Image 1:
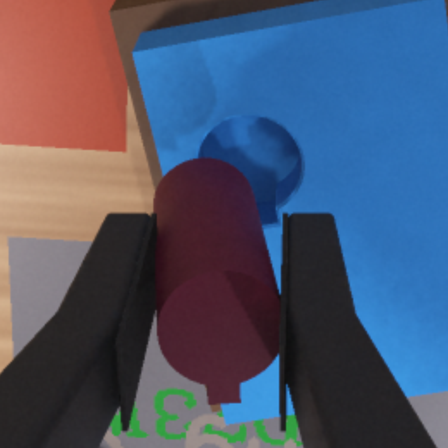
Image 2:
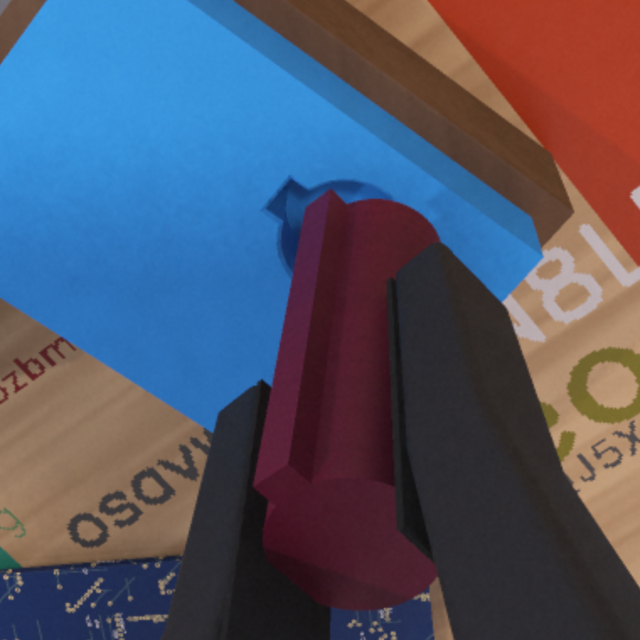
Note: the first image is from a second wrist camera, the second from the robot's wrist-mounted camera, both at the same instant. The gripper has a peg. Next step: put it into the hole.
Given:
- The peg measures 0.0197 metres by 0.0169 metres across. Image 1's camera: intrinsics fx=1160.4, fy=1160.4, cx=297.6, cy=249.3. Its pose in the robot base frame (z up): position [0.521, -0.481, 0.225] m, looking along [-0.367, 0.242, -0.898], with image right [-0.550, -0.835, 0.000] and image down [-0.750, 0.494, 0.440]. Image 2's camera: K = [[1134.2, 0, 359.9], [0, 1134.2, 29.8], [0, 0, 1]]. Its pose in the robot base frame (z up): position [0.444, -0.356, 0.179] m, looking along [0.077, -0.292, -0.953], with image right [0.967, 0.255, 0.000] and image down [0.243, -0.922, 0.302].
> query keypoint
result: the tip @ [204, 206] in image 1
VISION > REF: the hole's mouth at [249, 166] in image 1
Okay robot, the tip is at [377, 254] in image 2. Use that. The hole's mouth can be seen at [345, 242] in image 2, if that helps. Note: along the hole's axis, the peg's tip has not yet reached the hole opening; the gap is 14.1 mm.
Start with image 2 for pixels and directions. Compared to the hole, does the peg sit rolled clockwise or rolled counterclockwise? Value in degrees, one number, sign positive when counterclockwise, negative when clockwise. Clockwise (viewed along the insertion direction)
-10
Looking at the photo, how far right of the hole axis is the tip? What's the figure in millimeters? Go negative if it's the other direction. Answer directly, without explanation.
4.2
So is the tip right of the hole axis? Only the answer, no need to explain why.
yes
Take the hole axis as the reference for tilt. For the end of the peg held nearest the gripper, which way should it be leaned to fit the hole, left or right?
right
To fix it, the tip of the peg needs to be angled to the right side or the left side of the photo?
It needs to be angled to the left side.
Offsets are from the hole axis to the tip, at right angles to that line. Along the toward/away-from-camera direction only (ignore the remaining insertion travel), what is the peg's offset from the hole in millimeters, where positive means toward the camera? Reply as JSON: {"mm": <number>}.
{"mm": 5.8}
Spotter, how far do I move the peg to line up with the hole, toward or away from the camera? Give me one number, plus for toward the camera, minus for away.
-5.8 mm
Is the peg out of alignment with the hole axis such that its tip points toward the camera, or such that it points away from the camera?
toward
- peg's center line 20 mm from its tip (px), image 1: [211, 253]
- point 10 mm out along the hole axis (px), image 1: [247, 188]
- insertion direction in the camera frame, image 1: [0.00, -0.44, 0.90]
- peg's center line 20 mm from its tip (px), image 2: [368, 360]
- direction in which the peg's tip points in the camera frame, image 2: [0.06, -0.41, 0.91]
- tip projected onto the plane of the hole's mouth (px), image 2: [375, 205]
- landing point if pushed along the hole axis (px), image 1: [210, 173]
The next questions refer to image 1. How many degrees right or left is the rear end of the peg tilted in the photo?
7° right.
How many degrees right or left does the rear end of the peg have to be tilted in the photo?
7° left.
